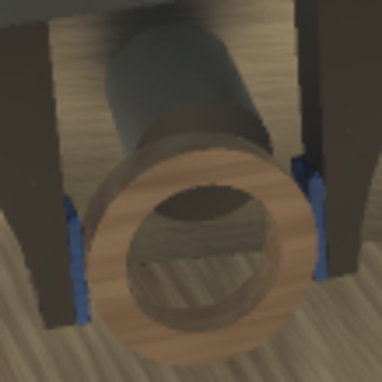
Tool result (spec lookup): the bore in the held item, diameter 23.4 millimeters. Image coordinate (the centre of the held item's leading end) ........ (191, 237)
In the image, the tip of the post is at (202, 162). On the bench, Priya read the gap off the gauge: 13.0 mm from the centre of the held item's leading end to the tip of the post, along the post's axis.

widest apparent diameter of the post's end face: 144 px
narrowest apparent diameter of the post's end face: 118 px
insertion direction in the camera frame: [-0.15, -0.43, 0.89]
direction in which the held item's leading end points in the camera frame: [-0.20, -0.27, 0.94]
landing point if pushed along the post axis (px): (174, 188)
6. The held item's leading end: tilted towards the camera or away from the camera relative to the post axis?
away
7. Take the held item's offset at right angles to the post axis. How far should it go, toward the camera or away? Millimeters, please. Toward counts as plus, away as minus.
+3 mm
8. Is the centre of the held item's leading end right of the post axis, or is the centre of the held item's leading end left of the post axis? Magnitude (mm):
left, 6 mm
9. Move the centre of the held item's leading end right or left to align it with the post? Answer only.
right
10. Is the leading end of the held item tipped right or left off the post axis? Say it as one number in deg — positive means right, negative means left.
-6
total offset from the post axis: 6 mm
